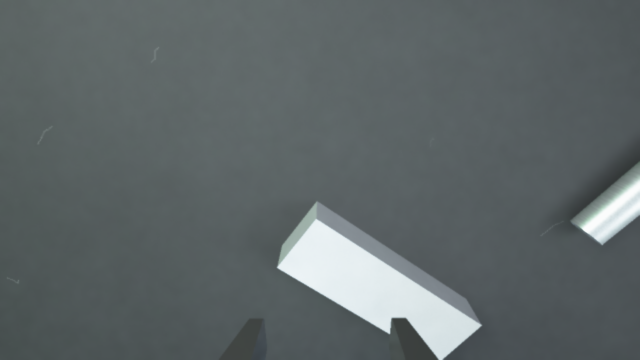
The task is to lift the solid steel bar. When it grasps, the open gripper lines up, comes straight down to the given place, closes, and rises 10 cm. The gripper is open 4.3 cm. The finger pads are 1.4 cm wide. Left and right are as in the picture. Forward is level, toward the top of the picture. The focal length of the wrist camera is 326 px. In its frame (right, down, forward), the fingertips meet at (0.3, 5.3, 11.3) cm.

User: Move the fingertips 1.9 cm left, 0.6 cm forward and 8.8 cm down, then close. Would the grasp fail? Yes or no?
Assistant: Yes

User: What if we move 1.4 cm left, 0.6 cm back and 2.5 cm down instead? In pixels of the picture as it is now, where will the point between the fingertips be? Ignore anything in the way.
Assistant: (294, 296)
